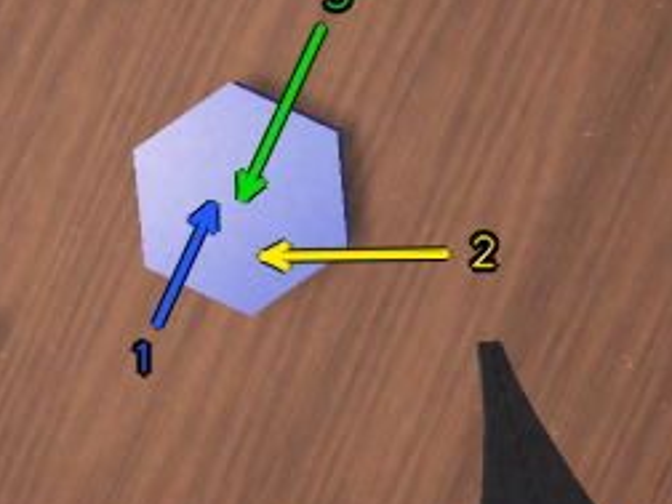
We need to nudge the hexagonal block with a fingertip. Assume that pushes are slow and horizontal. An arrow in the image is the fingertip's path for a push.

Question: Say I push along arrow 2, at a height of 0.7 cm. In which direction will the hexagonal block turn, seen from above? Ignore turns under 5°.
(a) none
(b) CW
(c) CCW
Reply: b
